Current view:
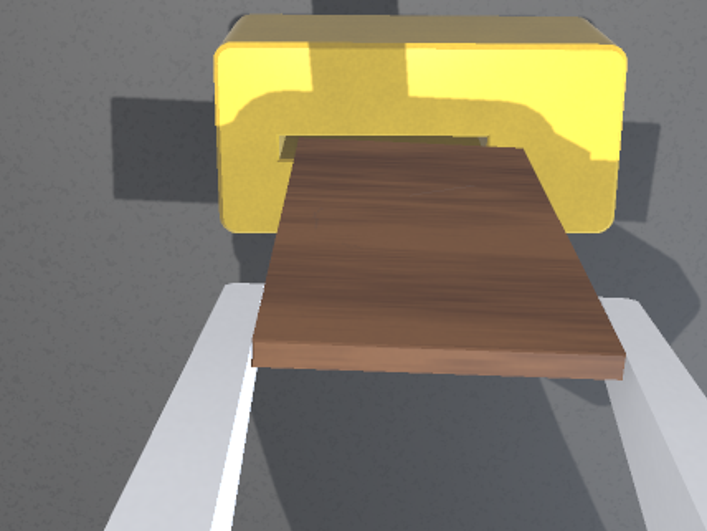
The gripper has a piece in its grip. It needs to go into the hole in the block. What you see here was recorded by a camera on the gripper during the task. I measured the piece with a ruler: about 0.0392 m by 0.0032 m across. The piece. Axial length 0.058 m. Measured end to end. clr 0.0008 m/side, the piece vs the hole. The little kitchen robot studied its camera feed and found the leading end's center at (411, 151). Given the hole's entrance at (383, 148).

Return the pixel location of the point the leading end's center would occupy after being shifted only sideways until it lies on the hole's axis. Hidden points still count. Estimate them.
(385, 182)

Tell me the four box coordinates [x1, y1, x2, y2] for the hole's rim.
[278, 136, 487, 160]

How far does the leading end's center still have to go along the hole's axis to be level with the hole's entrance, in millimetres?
16 mm

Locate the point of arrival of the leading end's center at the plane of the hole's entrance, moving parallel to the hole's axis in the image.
(406, 119)

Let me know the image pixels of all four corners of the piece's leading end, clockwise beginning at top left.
(299, 137), (523, 147), (521, 164), (298, 154)

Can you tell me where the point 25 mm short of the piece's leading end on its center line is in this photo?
(419, 216)

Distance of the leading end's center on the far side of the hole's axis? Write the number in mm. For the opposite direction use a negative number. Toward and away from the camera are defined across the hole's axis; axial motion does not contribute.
-5

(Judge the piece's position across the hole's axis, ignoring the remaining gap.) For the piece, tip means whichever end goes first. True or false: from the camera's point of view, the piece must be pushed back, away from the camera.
True

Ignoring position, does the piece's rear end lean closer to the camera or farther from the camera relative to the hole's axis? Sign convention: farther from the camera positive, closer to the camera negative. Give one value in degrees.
0

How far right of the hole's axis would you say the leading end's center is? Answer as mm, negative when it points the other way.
5

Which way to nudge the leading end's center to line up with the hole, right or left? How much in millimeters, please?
5 mm left

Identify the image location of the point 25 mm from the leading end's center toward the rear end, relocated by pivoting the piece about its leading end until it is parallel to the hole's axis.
(419, 216)

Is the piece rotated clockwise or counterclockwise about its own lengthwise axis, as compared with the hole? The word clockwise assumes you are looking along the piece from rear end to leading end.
Clockwise

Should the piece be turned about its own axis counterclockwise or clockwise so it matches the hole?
Counterclockwise

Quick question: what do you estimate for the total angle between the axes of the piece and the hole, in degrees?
0
